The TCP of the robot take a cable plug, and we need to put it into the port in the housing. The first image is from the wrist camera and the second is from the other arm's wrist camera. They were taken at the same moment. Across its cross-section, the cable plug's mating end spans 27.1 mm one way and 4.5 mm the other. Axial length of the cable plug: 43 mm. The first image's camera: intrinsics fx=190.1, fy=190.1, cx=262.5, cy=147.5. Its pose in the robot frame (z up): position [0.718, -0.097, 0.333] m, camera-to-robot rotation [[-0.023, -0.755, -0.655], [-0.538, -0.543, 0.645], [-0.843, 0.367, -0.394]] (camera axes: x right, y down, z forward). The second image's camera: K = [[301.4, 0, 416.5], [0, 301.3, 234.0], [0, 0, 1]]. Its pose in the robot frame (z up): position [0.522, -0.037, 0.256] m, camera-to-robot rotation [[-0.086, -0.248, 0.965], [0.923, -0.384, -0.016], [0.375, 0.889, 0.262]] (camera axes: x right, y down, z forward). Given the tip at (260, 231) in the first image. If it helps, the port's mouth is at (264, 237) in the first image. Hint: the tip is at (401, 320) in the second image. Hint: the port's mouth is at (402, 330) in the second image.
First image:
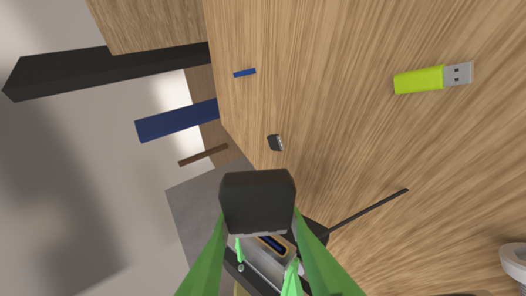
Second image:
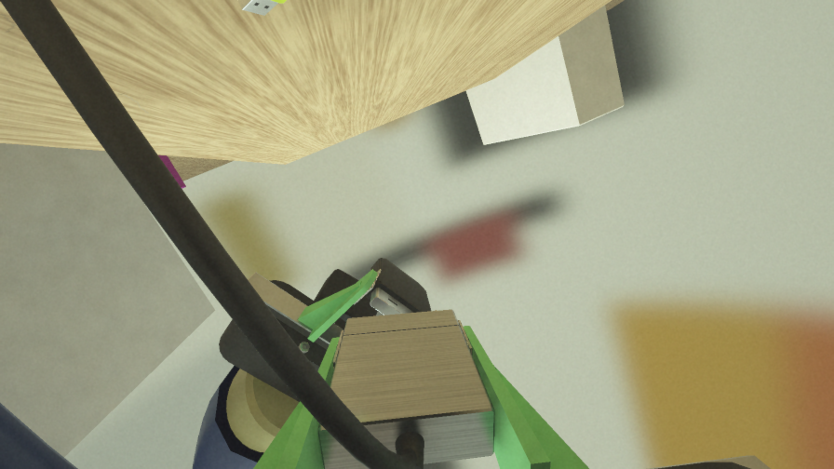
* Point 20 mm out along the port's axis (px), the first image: (264, 219)
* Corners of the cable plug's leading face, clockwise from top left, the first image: (234, 229), (285, 225), (287, 233), (233, 238)
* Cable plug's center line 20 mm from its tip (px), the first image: (258, 210)
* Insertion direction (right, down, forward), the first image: [0.02, 0.75, 0.66]
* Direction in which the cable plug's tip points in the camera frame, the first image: [0.02, 0.75, 0.66]
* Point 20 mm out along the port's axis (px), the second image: (400, 302)
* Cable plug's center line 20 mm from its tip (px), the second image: (399, 296)
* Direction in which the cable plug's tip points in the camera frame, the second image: [0.09, 0.25, -0.97]
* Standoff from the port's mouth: 12 mm
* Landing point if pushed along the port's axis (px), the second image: (402, 339)
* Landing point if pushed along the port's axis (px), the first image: (261, 241)

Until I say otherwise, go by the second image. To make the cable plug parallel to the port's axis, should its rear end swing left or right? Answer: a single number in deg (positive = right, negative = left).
0

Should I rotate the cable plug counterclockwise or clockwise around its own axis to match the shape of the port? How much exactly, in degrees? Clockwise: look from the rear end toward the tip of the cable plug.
43° clockwise

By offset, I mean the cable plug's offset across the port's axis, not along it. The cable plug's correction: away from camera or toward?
Toward the camera.

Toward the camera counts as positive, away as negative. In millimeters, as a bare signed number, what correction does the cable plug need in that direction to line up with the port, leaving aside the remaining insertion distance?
3

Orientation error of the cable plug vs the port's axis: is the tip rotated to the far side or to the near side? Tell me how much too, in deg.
0°

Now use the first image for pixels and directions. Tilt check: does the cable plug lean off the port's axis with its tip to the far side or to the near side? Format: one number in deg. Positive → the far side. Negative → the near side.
0
